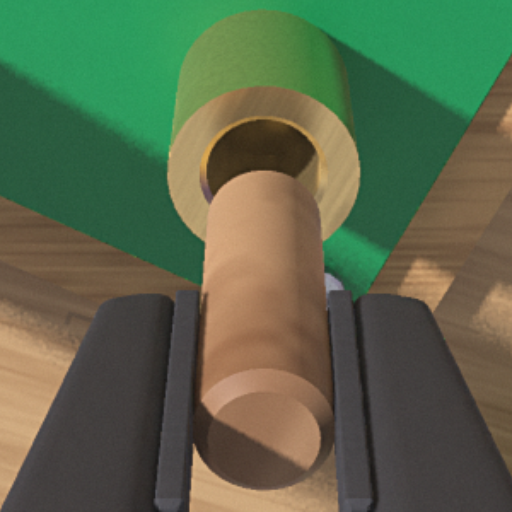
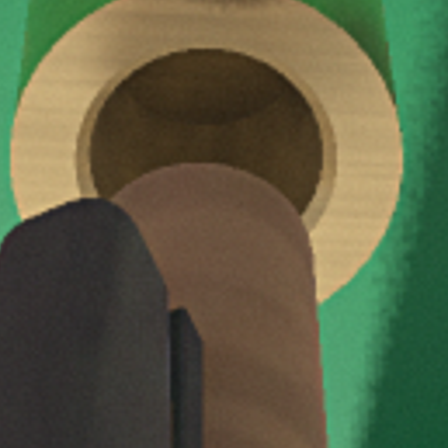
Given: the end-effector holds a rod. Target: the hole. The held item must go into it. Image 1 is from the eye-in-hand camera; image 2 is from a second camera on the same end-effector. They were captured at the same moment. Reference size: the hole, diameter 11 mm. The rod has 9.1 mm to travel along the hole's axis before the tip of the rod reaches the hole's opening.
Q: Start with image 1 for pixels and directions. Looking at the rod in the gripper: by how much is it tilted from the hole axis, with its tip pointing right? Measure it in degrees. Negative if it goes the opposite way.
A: +0.1
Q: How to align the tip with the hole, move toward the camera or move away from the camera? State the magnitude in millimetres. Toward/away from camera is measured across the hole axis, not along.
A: Away, 0.4 mm
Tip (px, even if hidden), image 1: (264, 216)
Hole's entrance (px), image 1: (263, 174)
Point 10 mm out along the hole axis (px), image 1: (263, 224)
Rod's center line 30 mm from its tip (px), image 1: (264, 411)
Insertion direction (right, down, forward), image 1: [0.00, -0.34, 0.94]
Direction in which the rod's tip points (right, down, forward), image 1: [0.00, -0.34, 0.94]
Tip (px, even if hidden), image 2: (198, 255)
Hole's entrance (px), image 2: (206, 161)
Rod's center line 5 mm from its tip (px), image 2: (198, 310)
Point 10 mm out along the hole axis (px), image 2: (206, 261)
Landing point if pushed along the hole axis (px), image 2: (198, 164)
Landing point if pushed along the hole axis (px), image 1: (263, 171)
